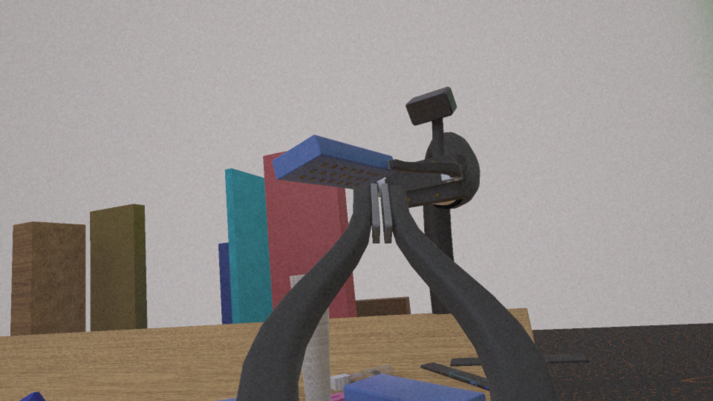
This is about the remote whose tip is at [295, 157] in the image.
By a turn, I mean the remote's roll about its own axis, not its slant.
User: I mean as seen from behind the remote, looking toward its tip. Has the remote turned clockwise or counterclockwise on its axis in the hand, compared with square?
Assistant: clockwise
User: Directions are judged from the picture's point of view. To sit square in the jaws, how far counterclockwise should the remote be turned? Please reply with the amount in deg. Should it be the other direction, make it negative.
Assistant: -13
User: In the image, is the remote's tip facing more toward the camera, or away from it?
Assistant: toward
